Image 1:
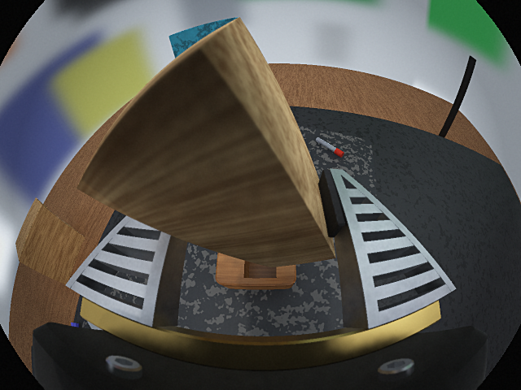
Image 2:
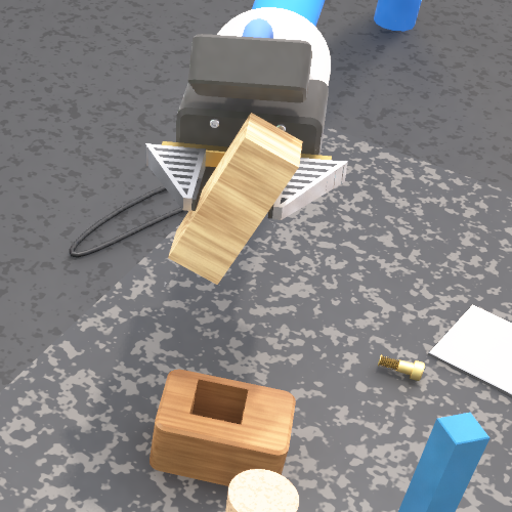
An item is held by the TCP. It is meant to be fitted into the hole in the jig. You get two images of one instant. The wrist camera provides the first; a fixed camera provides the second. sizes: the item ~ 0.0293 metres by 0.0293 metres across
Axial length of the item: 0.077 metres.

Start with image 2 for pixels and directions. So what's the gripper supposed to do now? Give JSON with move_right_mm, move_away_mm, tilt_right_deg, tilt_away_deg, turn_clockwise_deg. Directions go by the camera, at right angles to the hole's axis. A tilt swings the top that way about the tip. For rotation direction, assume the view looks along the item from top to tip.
{"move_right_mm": 26.2, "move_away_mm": -10.7, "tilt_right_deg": -21, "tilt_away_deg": -5, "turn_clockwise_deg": 0}
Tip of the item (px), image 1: (299, 232)
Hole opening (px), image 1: (260, 262)
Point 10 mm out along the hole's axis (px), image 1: (259, 259)
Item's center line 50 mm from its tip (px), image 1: (239, 171)
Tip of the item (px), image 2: (196, 257)
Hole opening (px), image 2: (219, 401)
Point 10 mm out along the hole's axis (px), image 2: (221, 389)
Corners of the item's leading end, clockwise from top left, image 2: (176, 230), (224, 256), (217, 284), (167, 258)
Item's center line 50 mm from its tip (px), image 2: (245, 182)
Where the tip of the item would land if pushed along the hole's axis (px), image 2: (176, 381)
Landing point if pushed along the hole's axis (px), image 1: (289, 271)
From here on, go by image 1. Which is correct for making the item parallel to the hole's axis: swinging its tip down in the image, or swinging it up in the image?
Down
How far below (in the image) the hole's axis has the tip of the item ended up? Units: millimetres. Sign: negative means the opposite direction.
+9.7
